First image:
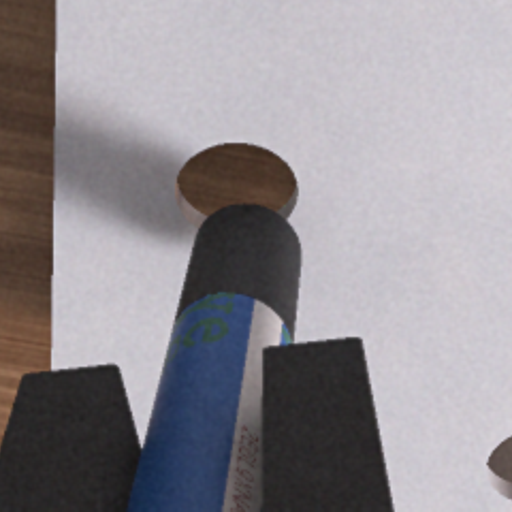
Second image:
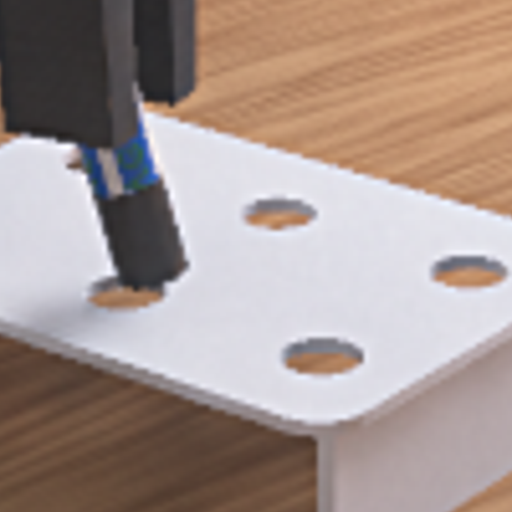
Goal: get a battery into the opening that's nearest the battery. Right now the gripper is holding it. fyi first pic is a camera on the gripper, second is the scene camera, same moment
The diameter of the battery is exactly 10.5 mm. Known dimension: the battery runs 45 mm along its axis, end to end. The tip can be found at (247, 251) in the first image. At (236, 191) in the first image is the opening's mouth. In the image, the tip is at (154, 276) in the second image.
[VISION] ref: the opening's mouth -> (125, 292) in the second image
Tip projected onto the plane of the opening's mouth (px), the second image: (155, 296)
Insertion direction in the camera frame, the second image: [-0.02, 0.87, 0.49]
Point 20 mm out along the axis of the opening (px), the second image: (119, 163)
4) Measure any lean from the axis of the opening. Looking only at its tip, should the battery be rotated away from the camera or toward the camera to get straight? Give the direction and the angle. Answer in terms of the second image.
Away from the camera, 4°
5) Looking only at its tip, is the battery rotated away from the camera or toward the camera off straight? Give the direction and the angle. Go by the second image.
Toward the camera, 4°
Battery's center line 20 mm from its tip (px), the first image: (223, 390)
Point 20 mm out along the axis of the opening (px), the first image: (230, 365)
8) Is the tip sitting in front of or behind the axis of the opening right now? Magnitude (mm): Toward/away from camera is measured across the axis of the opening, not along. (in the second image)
2 mm in front
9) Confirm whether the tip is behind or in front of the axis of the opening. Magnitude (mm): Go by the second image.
2 mm in front
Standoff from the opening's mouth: 3 mm
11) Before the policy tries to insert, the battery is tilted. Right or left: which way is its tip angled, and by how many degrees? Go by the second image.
Right, 13 degrees
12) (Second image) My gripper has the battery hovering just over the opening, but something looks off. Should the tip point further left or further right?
Further left.
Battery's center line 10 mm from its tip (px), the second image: (135, 212)
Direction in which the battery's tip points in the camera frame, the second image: [0.21, 0.87, 0.44]
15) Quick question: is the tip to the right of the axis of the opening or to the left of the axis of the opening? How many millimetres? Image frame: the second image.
4 mm right
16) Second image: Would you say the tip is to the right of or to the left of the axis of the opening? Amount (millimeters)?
4 mm right
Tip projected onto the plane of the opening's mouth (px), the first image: (248, 227)
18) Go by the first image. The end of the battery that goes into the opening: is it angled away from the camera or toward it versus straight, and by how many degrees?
Away from the camera, 13°
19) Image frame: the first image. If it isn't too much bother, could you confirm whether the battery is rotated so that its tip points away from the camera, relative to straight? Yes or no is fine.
Yes
